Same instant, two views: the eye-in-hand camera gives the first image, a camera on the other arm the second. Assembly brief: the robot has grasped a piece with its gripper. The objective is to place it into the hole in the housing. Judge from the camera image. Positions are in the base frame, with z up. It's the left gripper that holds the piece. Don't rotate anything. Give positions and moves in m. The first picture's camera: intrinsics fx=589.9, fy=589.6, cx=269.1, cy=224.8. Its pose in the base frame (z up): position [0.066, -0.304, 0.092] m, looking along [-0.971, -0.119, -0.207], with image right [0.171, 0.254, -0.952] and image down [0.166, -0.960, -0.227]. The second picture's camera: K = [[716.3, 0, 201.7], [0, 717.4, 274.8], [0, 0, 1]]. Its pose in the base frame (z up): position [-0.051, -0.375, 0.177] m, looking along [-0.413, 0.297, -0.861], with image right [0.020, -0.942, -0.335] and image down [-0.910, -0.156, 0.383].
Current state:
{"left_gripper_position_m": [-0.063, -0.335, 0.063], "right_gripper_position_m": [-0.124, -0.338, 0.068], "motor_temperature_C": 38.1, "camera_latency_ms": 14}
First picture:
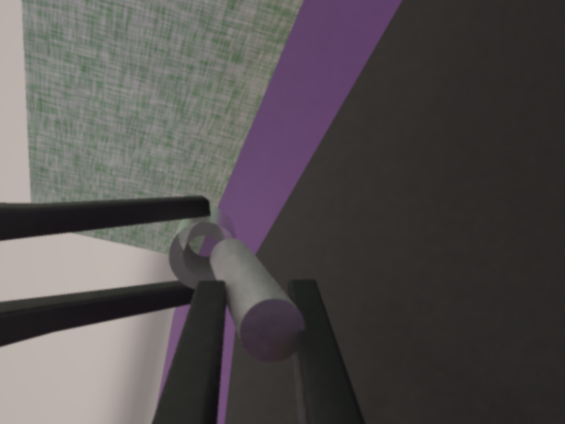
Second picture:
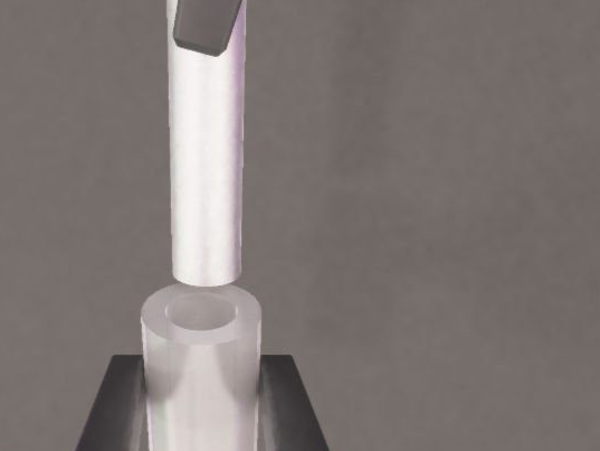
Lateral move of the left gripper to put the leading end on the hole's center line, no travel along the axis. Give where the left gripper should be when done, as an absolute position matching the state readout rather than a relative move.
[-0.064, -0.337, 0.071]
